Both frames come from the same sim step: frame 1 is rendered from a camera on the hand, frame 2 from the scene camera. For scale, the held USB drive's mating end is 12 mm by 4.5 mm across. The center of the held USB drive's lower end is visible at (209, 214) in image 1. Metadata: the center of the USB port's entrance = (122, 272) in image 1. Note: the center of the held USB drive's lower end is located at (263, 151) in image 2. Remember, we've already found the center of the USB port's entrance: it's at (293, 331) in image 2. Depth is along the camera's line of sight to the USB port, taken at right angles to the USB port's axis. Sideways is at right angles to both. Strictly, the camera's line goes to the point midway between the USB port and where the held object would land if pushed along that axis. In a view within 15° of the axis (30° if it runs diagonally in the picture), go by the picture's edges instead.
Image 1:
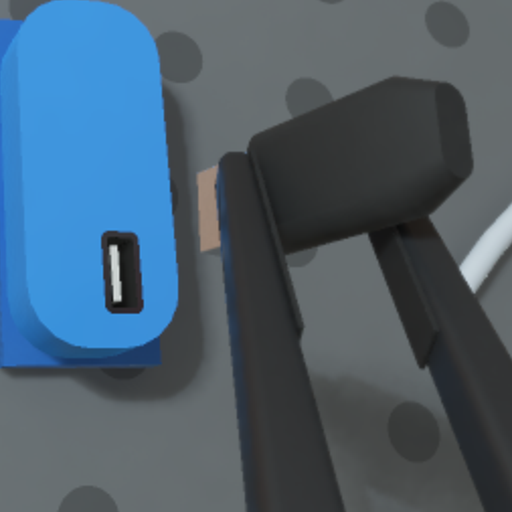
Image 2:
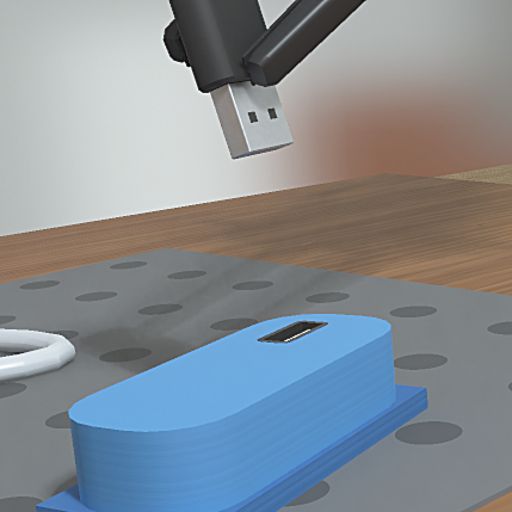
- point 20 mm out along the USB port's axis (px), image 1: (167, 245)
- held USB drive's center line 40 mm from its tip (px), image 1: (446, 132)
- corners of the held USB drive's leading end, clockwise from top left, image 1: (196, 172), (219, 178), (223, 257), (199, 253)
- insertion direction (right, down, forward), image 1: [-0.26, 0.30, 0.92]
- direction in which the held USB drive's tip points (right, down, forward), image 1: [-0.52, 0.27, 0.81]
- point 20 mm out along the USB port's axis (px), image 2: (283, 219)
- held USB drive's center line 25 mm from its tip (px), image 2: (217, 9)
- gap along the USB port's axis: 32.0 mm
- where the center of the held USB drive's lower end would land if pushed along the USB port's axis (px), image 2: (280, 333)
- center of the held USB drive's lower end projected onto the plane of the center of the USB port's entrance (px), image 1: (130, 262)
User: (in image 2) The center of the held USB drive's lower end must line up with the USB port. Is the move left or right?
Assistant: right
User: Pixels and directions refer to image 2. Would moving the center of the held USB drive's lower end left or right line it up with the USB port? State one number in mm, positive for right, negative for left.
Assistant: 2.3
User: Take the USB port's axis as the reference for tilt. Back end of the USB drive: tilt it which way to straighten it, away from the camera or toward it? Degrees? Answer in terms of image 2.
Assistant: Toward the camera, 9.6°
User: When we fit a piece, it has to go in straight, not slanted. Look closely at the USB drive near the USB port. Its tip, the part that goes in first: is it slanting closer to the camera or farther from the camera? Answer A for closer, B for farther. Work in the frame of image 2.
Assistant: A
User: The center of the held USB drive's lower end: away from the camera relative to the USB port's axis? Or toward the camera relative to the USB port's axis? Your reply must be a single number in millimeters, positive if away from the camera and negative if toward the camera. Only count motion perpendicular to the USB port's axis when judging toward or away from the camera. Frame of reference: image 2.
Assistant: -0.5
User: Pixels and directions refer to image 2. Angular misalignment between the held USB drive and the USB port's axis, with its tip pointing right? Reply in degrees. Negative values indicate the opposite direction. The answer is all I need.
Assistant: 12.9
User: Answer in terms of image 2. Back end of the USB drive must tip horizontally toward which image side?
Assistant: Right
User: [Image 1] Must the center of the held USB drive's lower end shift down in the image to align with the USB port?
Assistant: yes
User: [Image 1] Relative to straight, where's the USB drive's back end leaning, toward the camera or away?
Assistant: It's leaning away from the camera.
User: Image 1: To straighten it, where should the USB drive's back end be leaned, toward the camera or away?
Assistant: It should be leaned toward the camera.
